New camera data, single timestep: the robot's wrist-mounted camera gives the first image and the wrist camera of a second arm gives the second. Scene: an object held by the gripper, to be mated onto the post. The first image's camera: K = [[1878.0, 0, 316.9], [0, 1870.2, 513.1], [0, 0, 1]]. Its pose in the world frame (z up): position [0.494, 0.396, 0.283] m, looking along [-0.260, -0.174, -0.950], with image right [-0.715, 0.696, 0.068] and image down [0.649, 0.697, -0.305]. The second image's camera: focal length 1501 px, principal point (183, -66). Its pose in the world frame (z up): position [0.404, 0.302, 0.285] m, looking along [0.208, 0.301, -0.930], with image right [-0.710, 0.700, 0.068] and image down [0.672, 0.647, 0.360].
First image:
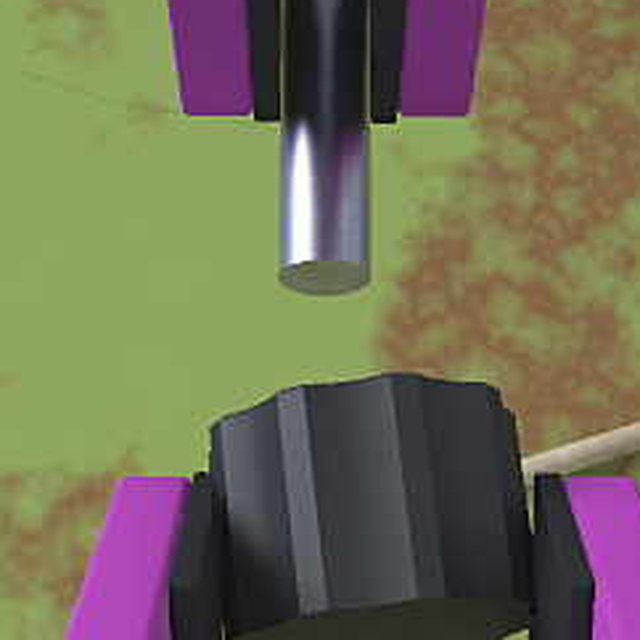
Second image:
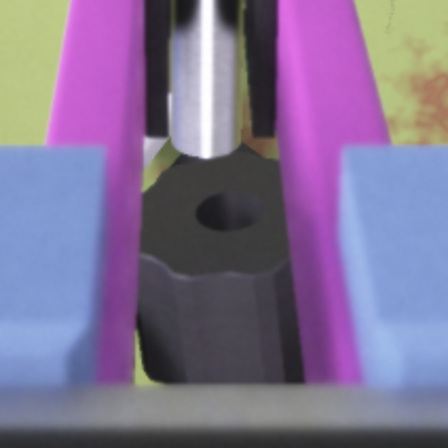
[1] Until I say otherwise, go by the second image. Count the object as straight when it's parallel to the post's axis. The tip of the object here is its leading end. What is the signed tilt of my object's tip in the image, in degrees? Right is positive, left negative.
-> -6°
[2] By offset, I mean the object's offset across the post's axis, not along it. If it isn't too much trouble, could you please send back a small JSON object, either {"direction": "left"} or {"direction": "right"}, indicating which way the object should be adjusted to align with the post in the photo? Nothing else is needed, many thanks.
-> {"direction": "left"}
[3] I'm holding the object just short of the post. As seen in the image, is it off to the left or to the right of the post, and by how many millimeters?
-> To the right, 3 mm
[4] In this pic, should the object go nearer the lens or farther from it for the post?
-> Nearer
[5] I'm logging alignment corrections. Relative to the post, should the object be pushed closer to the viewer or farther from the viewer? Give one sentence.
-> It should be pushed closer to the viewer.
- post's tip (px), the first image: (324, 278)
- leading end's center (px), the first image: (358, 426)
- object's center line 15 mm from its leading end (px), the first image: (382, 623)
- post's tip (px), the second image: (206, 139)
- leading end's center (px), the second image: (230, 210)
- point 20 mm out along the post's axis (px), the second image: (204, 308)
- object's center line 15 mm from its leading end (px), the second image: (244, 329)
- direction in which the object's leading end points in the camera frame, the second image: [-0.11, -0.91, -0.40]
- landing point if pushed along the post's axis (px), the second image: (231, 121)
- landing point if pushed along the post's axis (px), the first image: (358, 295)
